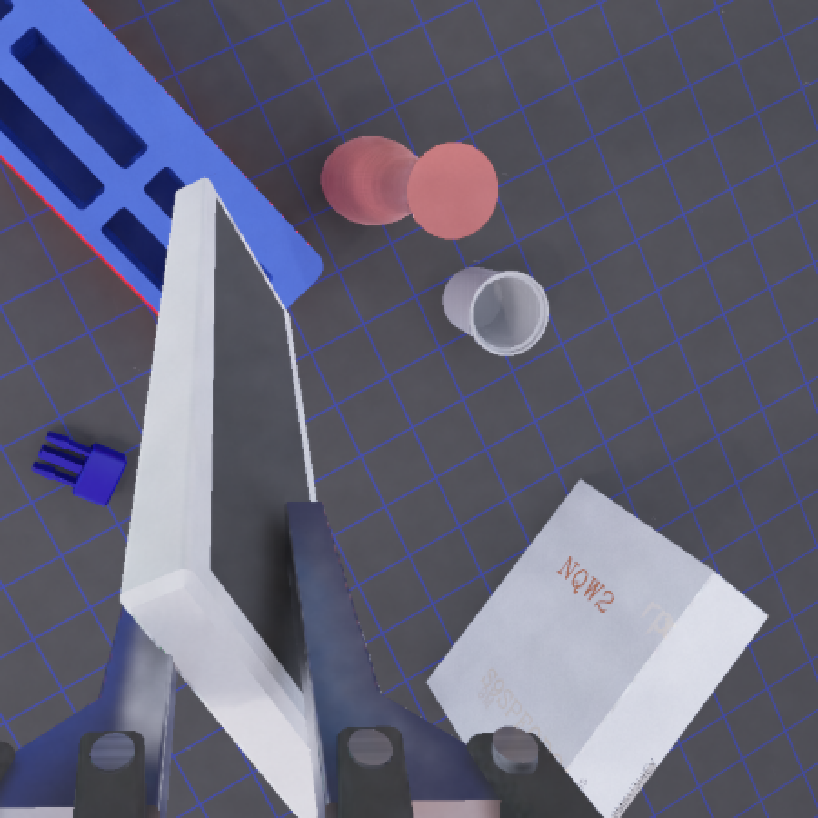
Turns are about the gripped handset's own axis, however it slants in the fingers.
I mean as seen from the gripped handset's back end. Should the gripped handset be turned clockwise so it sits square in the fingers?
yes
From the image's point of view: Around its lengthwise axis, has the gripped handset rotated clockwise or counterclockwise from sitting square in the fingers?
counterclockwise
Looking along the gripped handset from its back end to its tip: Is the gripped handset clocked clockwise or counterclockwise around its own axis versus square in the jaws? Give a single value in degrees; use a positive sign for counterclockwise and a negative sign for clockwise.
28
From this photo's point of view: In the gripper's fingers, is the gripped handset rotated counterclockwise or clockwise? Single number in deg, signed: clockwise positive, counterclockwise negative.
-28
